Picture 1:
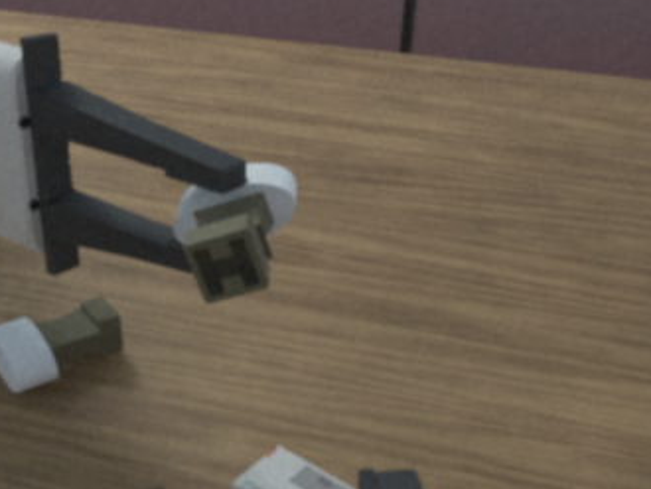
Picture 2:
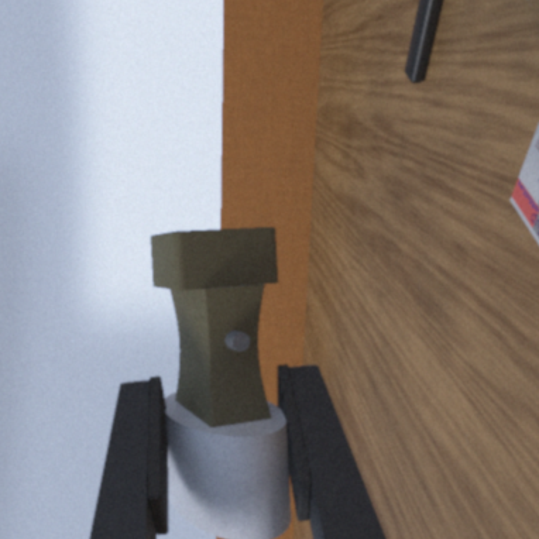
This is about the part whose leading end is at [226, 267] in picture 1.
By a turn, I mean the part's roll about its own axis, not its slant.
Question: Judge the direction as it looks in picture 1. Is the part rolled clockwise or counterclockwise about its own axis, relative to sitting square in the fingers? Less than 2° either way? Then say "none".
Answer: counterclockwise
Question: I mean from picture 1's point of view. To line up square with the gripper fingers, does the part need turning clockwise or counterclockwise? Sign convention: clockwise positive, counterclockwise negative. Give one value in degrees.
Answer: 19
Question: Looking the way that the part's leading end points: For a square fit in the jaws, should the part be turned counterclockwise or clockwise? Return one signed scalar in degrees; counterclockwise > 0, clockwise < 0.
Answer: 19
